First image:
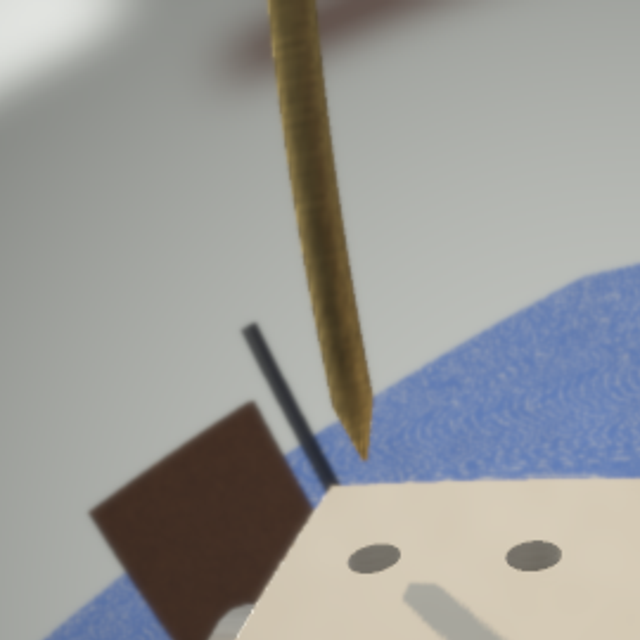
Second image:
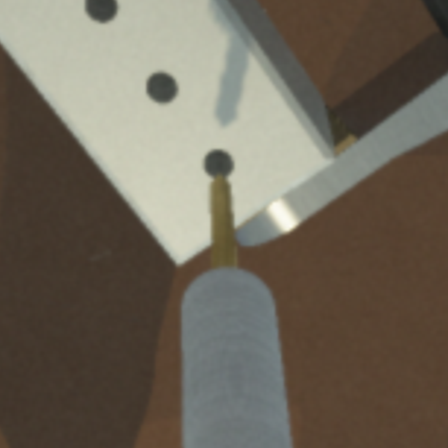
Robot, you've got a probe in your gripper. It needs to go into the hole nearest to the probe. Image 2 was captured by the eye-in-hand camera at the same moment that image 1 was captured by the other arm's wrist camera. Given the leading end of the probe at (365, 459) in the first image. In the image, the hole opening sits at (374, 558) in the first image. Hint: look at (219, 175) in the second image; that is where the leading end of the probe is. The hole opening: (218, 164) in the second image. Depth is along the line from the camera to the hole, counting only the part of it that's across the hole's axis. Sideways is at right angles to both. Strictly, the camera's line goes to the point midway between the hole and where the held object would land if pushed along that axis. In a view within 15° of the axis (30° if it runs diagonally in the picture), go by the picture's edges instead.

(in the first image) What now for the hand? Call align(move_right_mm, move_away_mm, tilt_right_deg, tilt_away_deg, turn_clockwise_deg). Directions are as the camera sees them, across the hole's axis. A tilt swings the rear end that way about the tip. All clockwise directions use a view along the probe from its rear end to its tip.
align(-0.8, 1.3, 2, -1, 0)

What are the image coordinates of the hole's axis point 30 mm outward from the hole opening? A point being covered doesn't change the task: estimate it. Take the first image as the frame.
(310, 170)

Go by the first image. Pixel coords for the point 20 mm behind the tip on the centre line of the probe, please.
(314, 185)

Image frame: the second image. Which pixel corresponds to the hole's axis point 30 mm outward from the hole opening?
(221, 243)

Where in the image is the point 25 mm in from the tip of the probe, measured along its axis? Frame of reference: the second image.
(224, 252)

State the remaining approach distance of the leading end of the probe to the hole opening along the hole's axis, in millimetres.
9 mm

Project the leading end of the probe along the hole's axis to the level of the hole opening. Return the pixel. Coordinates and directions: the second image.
(218, 154)

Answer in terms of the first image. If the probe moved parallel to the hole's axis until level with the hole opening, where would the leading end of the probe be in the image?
(385, 564)

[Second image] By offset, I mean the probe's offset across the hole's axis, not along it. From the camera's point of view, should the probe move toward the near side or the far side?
Toward the far side.

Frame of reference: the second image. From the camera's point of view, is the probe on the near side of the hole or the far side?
The near side.
